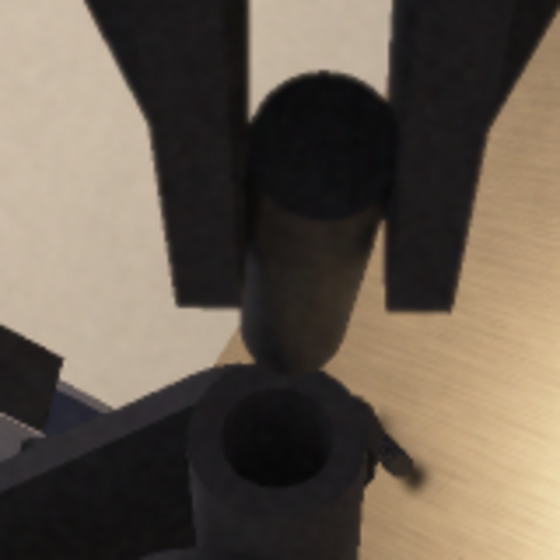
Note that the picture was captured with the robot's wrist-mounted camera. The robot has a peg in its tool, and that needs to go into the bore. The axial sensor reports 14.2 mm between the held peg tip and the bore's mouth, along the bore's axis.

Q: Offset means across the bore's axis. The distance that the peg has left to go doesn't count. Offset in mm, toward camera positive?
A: -2.6 mm

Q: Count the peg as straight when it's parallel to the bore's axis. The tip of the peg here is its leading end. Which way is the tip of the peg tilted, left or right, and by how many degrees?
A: Left, 1.9 degrees

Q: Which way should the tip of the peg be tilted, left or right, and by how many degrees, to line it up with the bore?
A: Right, 1.9 degrees

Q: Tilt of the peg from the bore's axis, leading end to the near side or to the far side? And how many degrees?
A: far side, 20.1°

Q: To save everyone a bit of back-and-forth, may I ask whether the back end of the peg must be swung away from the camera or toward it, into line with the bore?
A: Away

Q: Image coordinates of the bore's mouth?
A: [277, 437]

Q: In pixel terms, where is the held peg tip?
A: [292, 323]

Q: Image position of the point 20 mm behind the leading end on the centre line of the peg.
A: [303, 264]

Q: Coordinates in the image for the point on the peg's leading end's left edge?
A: [239, 323]

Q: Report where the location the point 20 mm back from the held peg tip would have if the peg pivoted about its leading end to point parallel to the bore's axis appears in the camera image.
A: [293, 172]

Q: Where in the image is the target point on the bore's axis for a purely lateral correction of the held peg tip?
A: [276, 351]

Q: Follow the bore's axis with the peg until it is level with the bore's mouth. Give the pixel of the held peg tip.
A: [292, 410]
